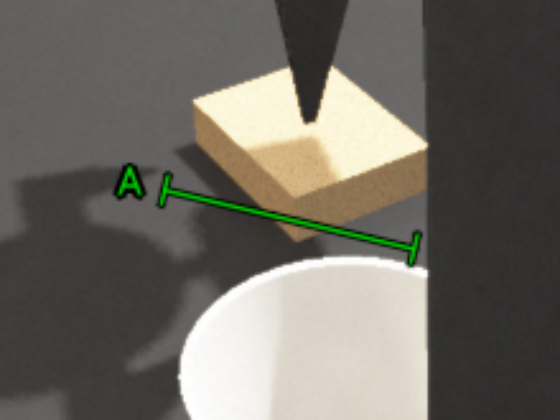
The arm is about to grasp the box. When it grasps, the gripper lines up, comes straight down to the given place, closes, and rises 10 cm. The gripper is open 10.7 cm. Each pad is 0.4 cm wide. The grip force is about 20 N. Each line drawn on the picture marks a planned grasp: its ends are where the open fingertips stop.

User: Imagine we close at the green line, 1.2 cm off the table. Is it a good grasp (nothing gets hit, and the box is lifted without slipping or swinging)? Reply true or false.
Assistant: false
